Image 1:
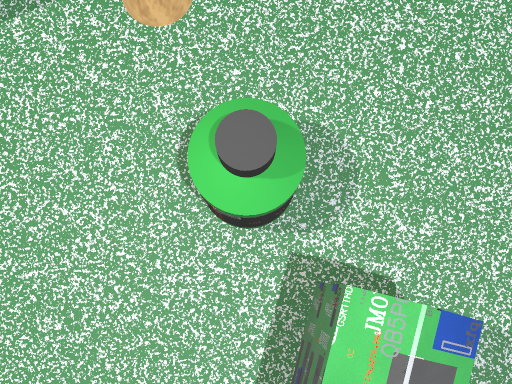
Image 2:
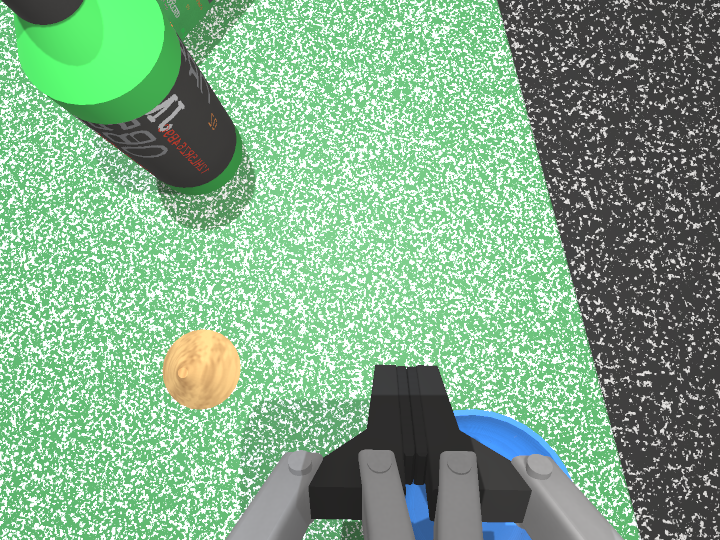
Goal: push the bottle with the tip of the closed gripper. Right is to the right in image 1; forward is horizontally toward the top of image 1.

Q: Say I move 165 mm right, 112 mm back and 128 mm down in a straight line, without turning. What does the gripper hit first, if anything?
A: The bottle
